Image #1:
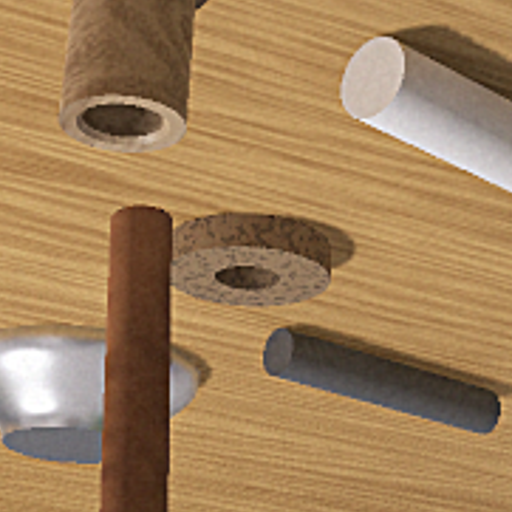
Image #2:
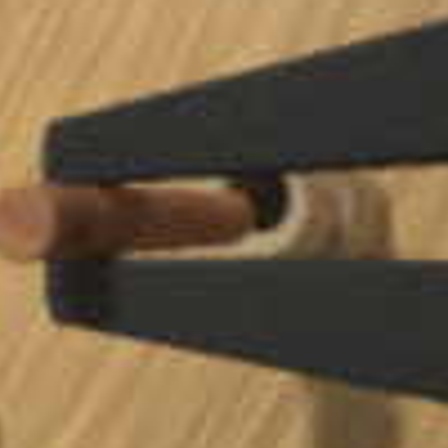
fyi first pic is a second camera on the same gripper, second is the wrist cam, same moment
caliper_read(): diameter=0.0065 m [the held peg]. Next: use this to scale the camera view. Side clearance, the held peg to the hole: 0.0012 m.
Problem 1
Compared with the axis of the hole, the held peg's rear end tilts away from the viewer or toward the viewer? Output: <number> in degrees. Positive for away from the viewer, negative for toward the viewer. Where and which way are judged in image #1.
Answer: -0.8

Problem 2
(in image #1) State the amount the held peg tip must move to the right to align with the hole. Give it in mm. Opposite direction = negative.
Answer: -2.9

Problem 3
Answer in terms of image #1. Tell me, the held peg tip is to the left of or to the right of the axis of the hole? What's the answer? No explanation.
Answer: Right

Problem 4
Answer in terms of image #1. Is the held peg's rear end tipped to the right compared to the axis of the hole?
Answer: Yes

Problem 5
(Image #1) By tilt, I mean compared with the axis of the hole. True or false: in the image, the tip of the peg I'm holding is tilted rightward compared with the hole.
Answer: False
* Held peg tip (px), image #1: [141, 216]
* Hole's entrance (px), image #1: [122, 124]
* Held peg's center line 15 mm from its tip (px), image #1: [137, 356]
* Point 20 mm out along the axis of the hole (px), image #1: [105, 302]
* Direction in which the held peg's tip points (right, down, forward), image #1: [-0.01, -0.84, 0.54]
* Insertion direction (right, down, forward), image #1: [0.05, -0.84, 0.54]
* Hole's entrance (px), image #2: [255, 199]
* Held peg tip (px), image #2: [228, 218]
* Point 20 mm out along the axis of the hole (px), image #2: [207, 188]
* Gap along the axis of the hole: 10.4 mm
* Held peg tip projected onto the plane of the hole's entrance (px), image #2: [252, 222]
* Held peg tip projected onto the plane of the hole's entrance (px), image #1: [148, 126]
